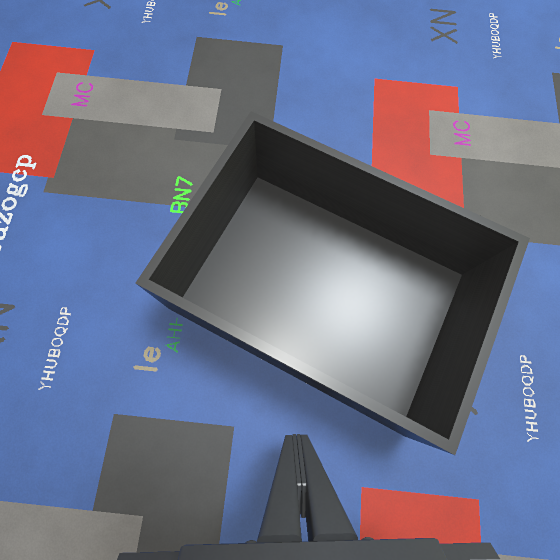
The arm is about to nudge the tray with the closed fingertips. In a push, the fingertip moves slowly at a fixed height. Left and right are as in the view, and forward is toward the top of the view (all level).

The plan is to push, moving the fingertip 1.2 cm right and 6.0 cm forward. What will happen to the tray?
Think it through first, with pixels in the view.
The push goes from (296, 448) to (318, 315).
In the view, it goes mostly up.
The center of mass is at (327, 281).
The push's line passes through the center of mass.
Pushing up, through the center of mass, slides it with almost no turn.
Answer: It slides along with almost no turn.
